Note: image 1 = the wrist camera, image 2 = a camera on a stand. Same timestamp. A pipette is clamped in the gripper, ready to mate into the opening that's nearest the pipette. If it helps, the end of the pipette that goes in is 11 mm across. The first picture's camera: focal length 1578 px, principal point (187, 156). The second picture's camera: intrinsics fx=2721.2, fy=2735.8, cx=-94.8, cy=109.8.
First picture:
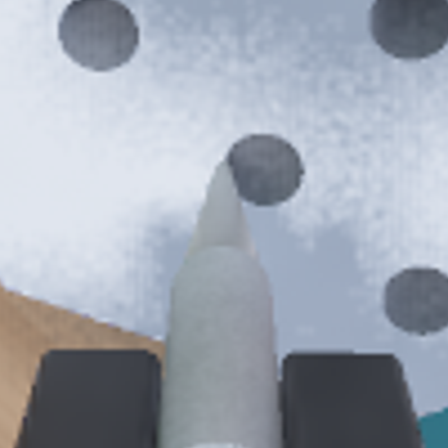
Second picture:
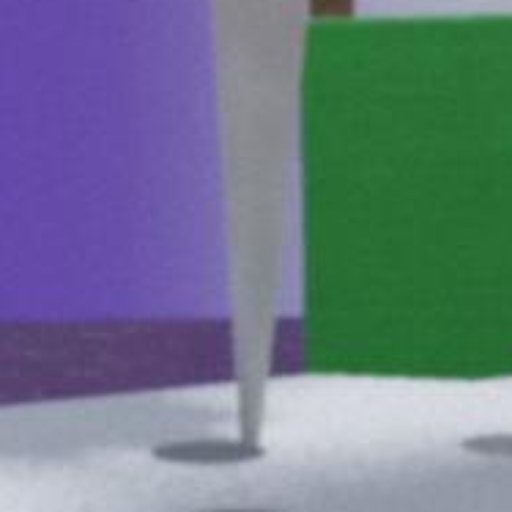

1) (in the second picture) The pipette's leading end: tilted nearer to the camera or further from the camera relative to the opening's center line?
further
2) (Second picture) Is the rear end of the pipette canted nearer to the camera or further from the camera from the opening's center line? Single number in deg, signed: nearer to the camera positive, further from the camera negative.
11.0
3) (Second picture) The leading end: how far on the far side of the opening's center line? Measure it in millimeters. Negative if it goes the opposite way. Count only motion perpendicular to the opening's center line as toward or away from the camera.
4.3
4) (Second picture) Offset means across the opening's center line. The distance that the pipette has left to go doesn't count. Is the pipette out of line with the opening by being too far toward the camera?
No
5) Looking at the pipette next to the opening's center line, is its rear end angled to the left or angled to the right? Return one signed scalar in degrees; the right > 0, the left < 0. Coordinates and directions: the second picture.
2.0
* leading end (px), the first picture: (222, 168)
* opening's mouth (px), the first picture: (263, 170)
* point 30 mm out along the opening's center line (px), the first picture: (243, 262)
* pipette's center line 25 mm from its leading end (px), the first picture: (222, 217)
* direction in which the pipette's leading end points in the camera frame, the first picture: [0.02, -0.26, 0.96]
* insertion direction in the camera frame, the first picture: [0.14, -0.41, 0.90]
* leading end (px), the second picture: (250, 440)
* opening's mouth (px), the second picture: (208, 452)
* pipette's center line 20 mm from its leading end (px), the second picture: (254, 263)
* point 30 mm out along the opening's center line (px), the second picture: (202, 169)
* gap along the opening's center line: 0.4 mm
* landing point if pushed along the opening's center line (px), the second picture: (250, 443)
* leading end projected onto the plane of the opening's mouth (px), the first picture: (222, 167)
